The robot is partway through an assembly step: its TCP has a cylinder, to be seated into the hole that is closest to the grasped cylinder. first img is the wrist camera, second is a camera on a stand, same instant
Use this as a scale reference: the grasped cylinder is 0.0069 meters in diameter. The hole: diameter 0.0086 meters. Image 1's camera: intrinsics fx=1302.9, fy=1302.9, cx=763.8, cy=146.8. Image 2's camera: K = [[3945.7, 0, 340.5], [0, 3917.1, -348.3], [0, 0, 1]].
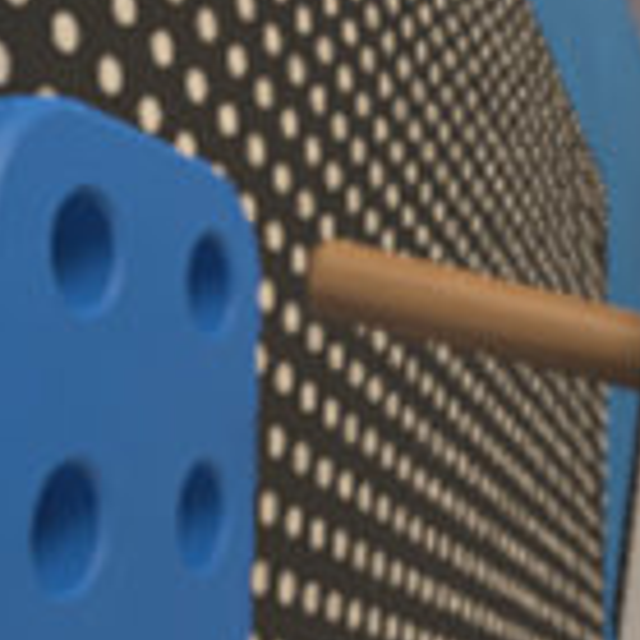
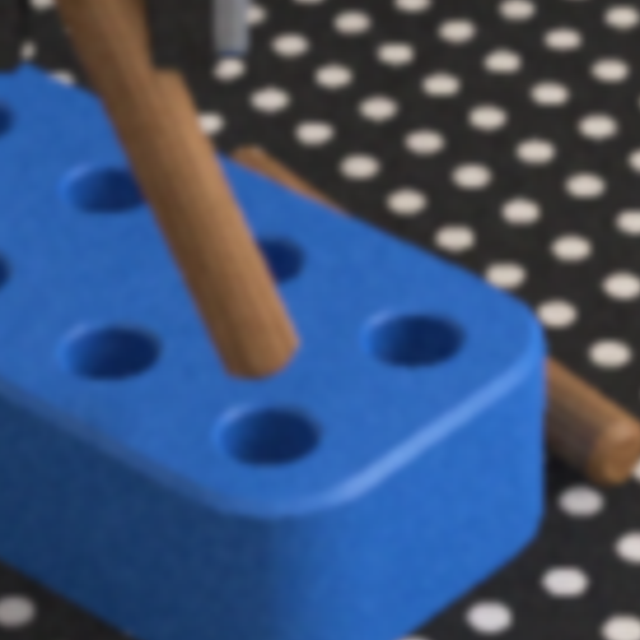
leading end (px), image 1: [308, 273]
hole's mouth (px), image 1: [213, 285]
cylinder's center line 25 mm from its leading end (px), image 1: [587, 341]
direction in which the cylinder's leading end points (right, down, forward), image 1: [-0.96, -0.25, -0.10]
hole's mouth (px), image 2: [268, 433]
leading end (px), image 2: [265, 363]
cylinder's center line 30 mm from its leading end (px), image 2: [135, 78]
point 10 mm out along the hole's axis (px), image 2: [266, 337]
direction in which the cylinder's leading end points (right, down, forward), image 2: [0.35, 0.86, 0.36]
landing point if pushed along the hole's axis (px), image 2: [266, 439]
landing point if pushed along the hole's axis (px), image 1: [218, 280]

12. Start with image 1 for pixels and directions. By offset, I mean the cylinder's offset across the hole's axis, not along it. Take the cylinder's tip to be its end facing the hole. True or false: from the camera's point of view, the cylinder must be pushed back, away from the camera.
False

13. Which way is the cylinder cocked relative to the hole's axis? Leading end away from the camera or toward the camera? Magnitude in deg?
toward, 10 degrees

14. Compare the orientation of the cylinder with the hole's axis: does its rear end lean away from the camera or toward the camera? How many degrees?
away, 10 degrees

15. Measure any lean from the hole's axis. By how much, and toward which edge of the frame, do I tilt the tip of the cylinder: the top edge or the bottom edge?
18° toward the bottom edge
